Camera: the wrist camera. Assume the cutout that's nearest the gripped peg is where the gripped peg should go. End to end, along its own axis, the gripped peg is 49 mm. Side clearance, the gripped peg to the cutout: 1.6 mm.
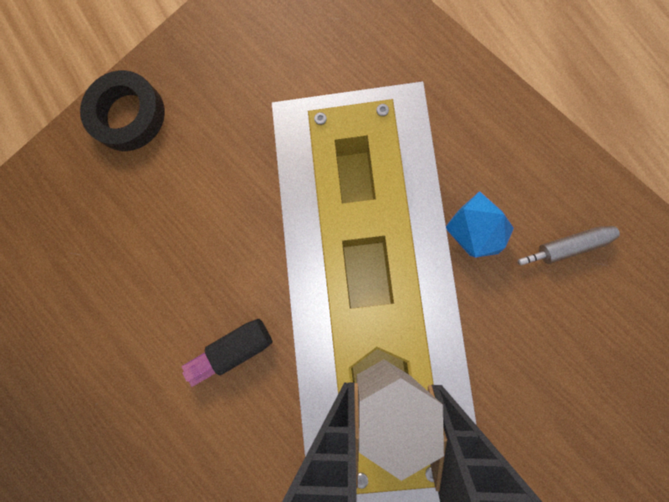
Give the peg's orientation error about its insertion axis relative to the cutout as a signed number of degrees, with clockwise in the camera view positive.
7.7°

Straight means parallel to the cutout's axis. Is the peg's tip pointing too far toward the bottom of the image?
Yes

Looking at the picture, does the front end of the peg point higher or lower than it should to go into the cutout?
lower
